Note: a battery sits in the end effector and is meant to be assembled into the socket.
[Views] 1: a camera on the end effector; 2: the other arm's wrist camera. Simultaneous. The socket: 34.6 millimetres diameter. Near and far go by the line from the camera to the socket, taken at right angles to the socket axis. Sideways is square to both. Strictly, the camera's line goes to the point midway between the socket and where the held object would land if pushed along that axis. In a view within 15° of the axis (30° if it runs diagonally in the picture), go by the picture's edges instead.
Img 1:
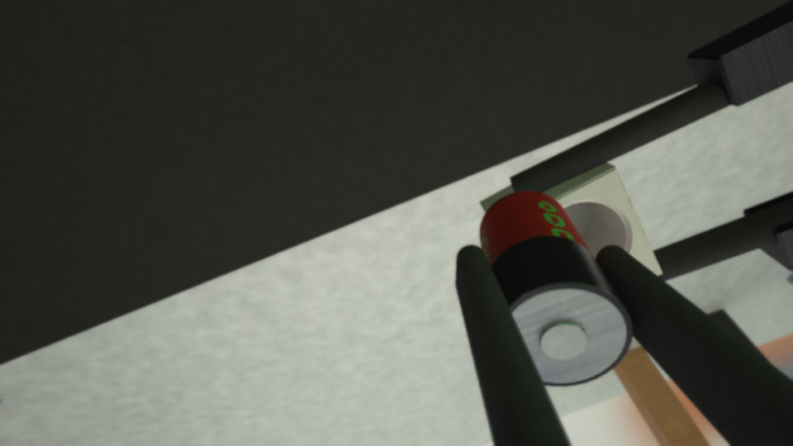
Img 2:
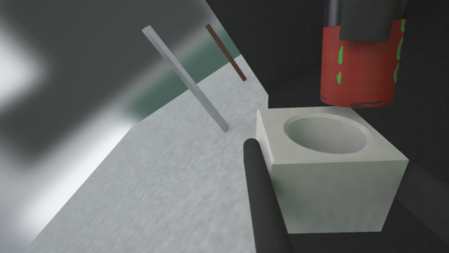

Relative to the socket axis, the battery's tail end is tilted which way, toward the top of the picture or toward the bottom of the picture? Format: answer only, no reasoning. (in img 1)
down
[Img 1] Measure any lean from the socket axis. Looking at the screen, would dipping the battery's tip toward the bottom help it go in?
Yes
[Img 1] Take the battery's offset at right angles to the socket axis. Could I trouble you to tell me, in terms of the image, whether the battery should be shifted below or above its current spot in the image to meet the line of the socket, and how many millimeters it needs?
Below, 8.0 mm
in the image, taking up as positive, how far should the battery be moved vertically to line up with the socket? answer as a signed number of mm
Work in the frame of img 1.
-8.0 mm
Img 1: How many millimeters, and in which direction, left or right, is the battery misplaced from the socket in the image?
26.7 mm, left
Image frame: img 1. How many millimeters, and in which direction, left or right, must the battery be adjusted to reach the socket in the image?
26.7 mm, right
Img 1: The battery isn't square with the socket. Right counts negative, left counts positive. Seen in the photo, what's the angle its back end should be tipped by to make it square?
-5°
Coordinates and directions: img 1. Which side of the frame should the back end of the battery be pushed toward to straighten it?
Right
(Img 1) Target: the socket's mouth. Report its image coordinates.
(583, 244)
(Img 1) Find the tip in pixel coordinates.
(523, 231)
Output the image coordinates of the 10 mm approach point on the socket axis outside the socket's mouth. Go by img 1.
(594, 254)
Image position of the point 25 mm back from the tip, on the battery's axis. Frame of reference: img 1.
(535, 264)
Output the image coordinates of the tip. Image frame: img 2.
(354, 99)
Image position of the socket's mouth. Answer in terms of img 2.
(325, 130)
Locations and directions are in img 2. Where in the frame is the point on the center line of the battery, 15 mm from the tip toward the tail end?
(357, 69)
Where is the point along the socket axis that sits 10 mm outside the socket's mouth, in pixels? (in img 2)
(329, 110)
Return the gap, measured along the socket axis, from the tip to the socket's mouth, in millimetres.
7.0
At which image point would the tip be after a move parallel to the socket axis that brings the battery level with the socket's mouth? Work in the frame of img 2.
(351, 111)
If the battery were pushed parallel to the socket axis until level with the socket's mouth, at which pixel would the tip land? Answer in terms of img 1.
(518, 225)
